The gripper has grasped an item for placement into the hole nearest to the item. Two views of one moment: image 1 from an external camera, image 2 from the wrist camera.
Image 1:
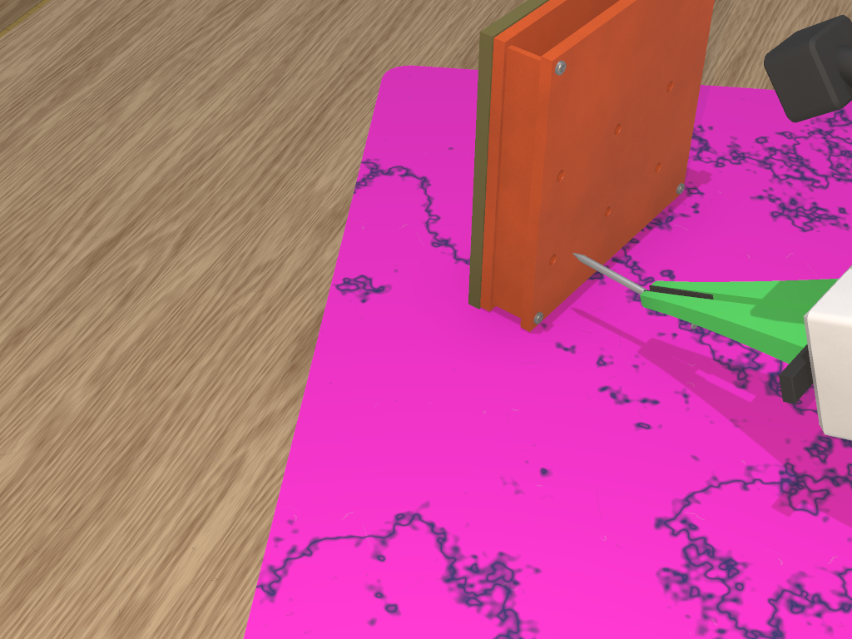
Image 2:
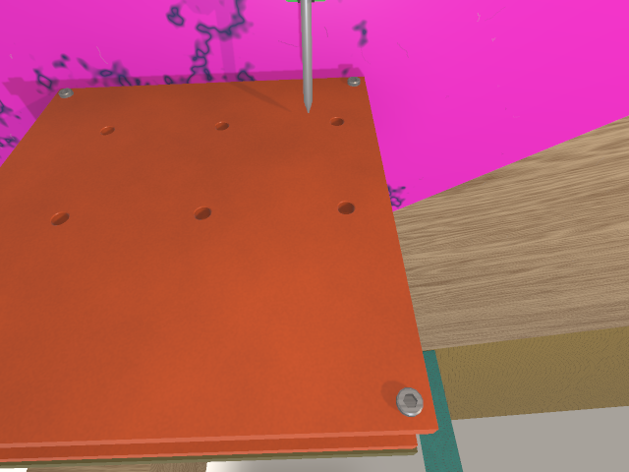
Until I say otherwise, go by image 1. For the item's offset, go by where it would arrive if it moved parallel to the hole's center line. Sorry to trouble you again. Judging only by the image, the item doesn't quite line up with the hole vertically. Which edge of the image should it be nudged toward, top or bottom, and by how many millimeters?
Bottom, 6.9 mm
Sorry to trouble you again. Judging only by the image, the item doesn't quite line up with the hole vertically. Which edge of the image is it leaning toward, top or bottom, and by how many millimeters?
Top, 6.9 mm
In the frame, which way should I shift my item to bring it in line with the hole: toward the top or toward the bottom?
bottom
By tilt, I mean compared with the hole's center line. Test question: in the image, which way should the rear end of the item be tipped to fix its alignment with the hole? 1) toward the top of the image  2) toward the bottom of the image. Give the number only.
1
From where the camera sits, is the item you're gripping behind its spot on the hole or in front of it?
Behind
